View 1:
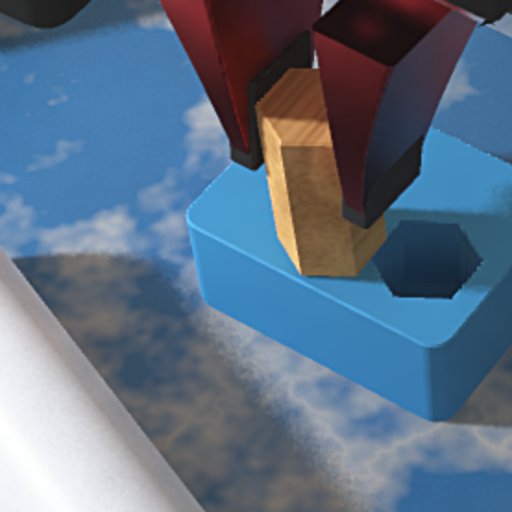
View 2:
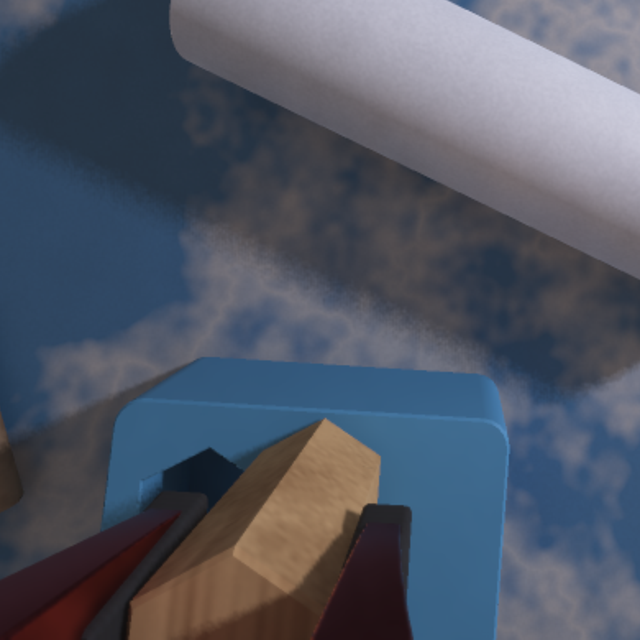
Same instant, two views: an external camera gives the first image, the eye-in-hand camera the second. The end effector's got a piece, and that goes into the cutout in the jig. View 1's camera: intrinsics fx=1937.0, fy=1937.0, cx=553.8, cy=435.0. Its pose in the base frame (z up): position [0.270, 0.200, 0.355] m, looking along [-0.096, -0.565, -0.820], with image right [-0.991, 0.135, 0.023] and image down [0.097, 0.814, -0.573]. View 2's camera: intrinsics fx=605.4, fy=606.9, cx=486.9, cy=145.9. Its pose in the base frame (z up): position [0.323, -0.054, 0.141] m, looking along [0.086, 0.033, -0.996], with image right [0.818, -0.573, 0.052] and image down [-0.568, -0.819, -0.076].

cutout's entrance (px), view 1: (426, 258)
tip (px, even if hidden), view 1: (332, 239)
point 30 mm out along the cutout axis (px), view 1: (421, 164)
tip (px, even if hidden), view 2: (319, 488)
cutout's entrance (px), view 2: (200, 522)
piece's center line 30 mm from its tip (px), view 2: (264, 591)
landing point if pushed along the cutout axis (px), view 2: (320, 486)
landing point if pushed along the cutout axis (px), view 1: (332, 241)

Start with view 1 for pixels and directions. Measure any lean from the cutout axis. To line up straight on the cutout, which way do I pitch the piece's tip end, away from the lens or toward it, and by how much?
Toward the lens, 2.7°

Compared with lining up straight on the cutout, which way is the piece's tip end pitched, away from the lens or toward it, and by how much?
Away from the lens, 2.7°

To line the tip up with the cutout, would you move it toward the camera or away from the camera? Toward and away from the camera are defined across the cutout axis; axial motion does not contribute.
toward

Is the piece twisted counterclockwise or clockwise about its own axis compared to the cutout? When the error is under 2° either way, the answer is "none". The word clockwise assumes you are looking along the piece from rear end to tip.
none

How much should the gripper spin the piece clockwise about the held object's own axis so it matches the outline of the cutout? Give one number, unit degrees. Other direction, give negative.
1.0
